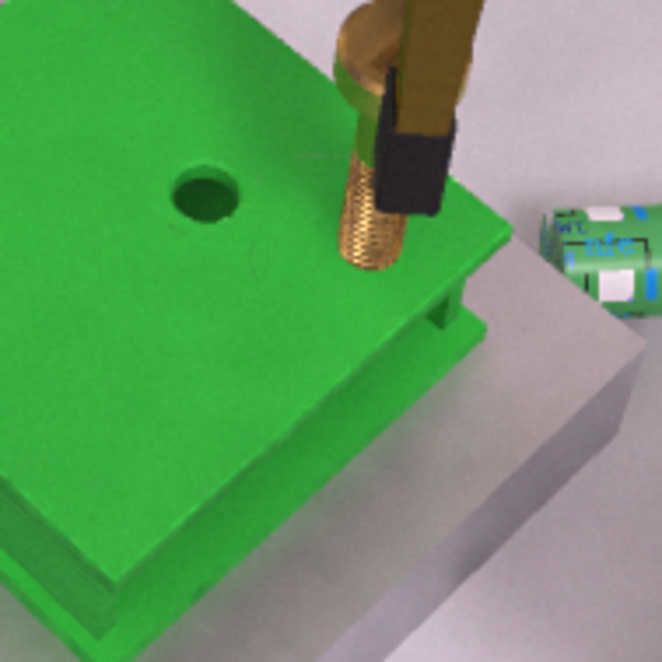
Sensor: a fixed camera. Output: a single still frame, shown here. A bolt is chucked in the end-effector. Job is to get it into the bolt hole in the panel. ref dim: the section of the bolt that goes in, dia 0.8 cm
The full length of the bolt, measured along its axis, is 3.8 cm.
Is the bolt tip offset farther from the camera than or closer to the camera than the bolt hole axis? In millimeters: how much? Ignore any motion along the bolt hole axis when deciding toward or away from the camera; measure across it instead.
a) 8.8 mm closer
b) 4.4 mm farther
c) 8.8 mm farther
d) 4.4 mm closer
d
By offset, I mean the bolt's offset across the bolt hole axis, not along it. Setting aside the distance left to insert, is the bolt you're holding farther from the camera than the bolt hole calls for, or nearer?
Nearer
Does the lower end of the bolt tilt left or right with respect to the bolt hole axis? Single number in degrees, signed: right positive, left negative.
0
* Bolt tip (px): [369, 246]
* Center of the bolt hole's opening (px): [206, 190]
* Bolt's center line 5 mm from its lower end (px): [373, 221]
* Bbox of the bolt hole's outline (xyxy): [172, 162, 240, 219]
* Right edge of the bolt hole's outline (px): [240, 196]
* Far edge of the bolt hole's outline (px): [211, 163]
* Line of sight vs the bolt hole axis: 34°
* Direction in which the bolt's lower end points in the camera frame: [-0.04, 0.68, 0.73]
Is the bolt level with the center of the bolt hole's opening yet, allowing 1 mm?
Yes
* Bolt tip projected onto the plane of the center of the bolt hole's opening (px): [368, 247]
